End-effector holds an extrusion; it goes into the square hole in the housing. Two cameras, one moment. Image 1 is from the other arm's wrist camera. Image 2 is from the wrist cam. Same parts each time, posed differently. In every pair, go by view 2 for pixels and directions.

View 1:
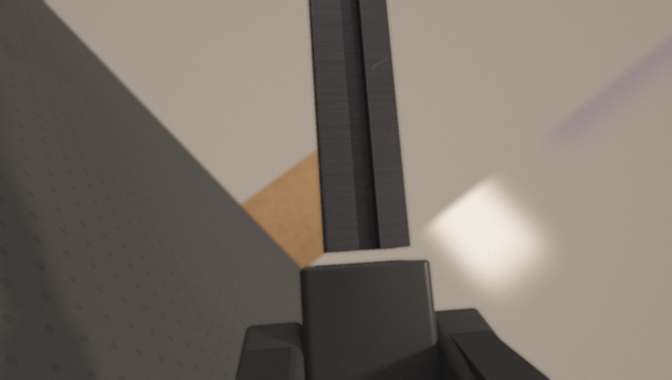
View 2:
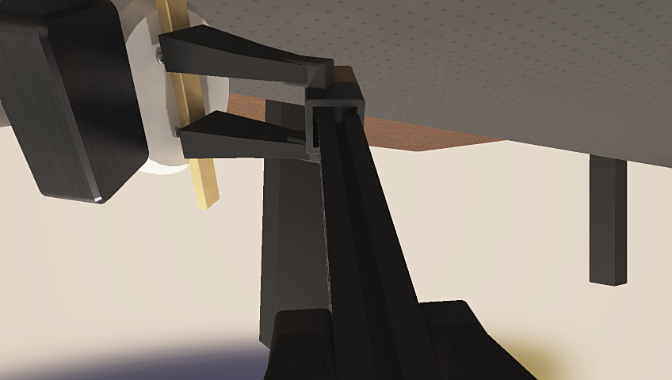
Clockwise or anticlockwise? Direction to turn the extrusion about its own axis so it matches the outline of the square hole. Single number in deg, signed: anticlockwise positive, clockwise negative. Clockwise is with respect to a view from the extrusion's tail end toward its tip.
-1

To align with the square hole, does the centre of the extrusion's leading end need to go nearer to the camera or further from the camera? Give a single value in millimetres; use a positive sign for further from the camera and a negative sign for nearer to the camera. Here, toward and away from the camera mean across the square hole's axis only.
-1.5
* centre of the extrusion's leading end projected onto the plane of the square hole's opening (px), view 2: (337, 130)

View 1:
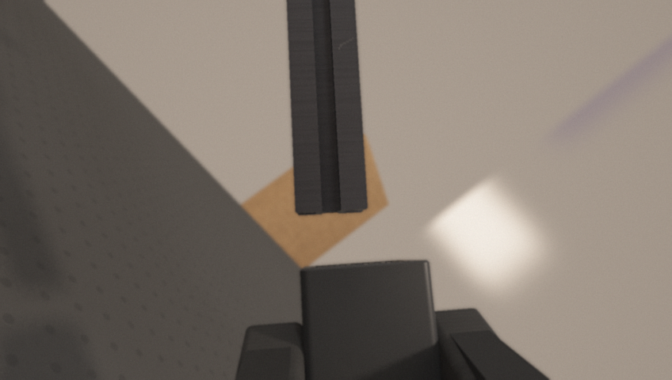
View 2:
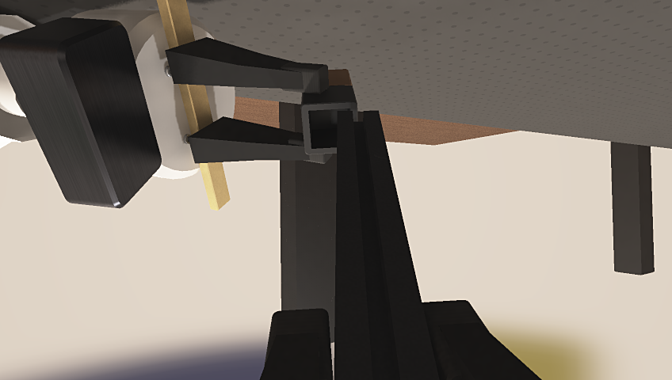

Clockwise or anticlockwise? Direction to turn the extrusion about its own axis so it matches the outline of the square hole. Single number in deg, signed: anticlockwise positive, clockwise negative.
+2

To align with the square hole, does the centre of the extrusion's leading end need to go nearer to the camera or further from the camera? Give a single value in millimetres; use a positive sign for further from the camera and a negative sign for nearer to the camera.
+2.9
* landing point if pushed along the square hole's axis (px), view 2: (354, 118)
